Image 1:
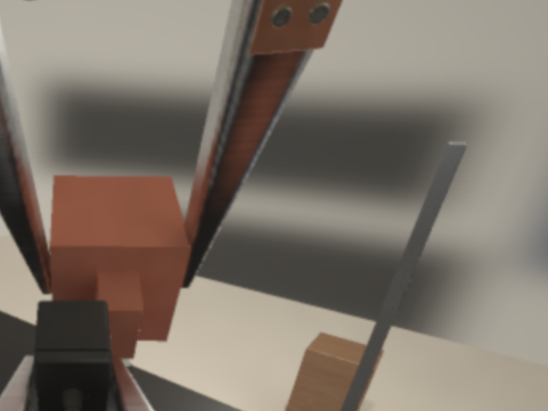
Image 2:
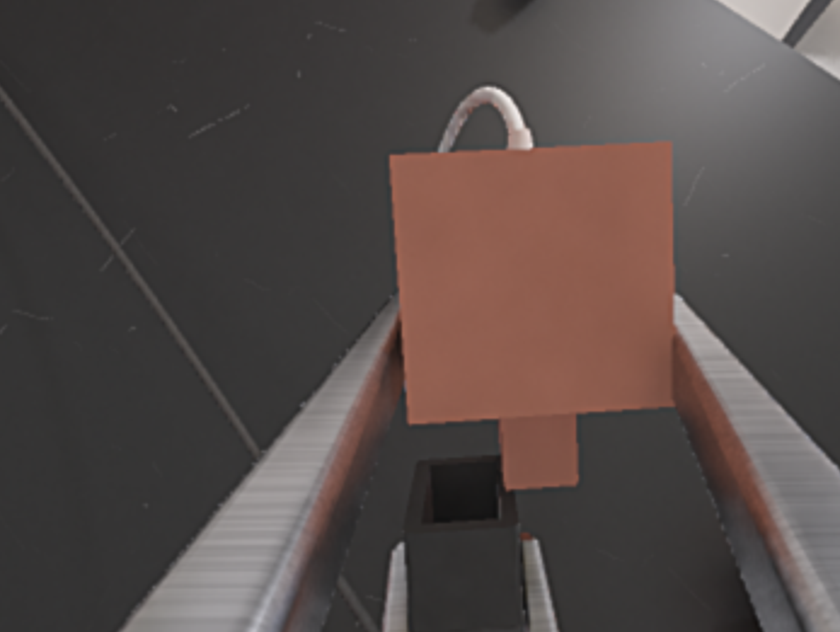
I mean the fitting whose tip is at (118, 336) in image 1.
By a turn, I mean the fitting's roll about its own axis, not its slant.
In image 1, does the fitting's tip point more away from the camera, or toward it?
toward
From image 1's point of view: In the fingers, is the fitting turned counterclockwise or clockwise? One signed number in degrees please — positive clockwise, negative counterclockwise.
5.2
